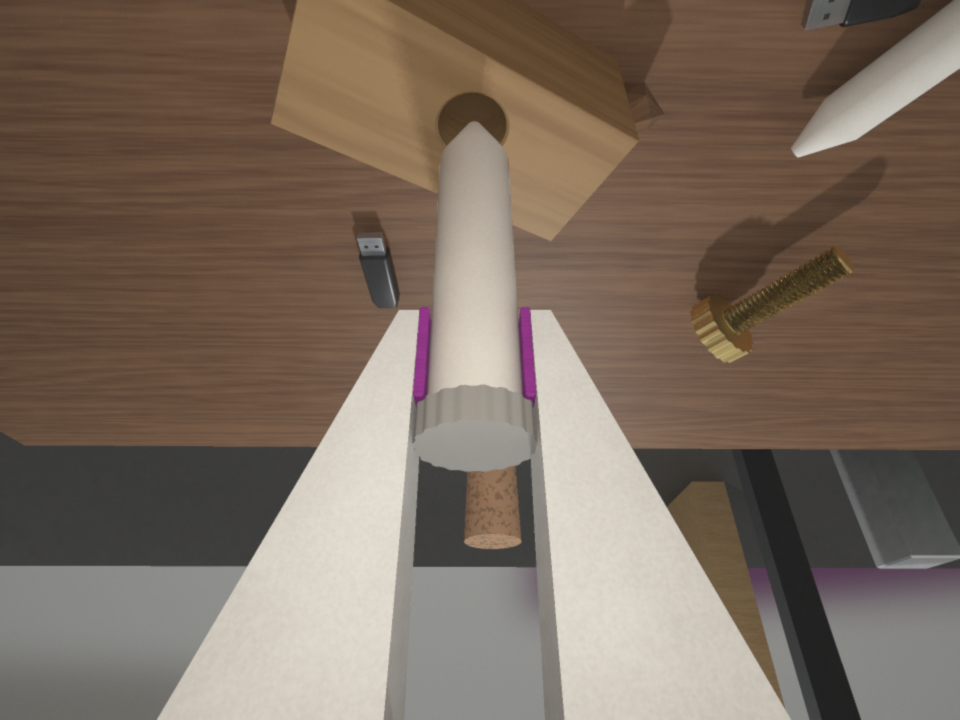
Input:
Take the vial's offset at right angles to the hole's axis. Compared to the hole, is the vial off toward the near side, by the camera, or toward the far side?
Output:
Toward the near side, 2.1 mm.
